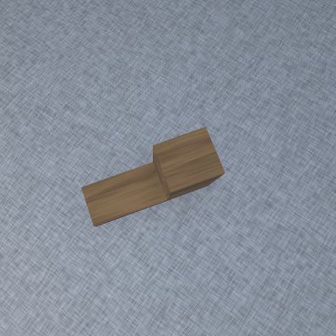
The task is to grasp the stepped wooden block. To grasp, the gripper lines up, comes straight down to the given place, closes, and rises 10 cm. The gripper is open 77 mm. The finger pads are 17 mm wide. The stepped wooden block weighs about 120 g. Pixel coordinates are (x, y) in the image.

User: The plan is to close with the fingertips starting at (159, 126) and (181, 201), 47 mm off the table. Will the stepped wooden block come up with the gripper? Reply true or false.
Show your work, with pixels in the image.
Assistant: Way in: clear.
The fingers overlap it by 20 mm from their tips.
Width at the pads: 46 mm
Once gripped, the pads press on it head-on.
Weight: about 120 g
Center of mass: (169, 174), 1 mm horizontally from the middle of where it's gripped
The pads can hold that.
Answer: true
